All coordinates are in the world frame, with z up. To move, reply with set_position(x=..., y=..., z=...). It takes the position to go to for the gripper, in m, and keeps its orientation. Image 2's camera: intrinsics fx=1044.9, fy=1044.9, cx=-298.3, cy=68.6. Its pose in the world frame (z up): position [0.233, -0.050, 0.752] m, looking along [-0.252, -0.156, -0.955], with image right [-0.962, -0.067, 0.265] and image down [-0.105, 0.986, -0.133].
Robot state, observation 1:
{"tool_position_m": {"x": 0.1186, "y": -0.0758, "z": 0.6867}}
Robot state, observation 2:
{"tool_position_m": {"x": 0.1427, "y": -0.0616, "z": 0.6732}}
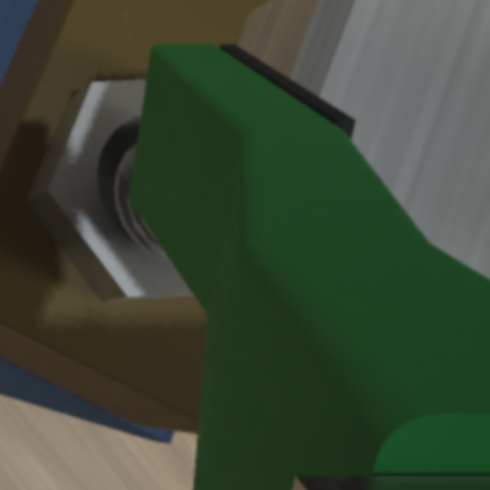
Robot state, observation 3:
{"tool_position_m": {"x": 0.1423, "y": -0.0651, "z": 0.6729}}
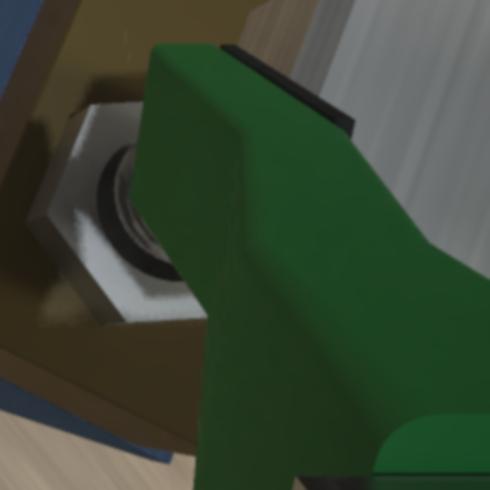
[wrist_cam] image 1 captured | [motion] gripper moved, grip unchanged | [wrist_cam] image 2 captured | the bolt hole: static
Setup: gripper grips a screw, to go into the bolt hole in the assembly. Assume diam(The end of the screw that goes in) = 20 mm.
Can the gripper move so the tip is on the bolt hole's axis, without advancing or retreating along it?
set_position(x=0.1423, y=-0.0642, z=0.6730)

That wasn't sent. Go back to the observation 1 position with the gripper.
set_position(x=0.1186, y=-0.0758, z=0.6867)

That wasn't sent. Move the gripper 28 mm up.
set_position(x=0.1423, y=-0.0651, z=0.7009)
